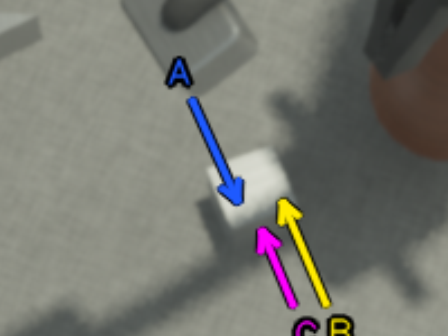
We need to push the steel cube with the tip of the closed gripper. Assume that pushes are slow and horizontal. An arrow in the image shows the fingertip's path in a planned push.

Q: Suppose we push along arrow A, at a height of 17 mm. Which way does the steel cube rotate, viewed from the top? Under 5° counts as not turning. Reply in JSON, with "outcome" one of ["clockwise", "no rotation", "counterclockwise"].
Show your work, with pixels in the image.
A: The push goes from [192, 100] to [237, 200].
In the image, it goes mostly down.
The center of mass is at [252, 200].
The push's line passes left of the center of mass.
Pushing down, left of the center of mass, turns it counterclockwise.
Answer: {"outcome": "counterclockwise"}
